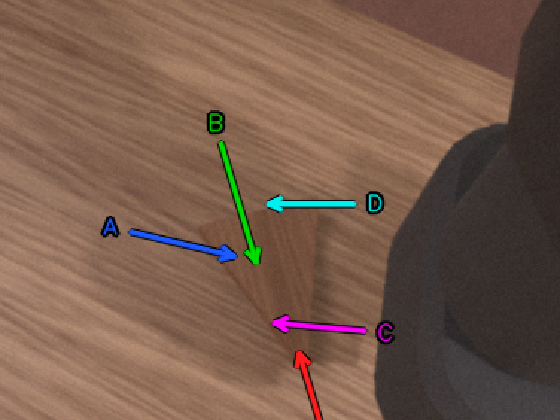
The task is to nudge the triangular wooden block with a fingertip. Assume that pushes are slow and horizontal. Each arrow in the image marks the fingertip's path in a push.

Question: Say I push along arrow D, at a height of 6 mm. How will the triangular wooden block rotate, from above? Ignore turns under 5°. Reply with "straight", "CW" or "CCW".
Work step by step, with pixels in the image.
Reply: The push goes from (354, 203) to (268, 203).
In the image, it goes mostly left.
The center of mass is at (273, 266).
The push's line passes above the center of mass.
Pushing left, above the center of mass, turns it counterclockwise.
Answer: CCW
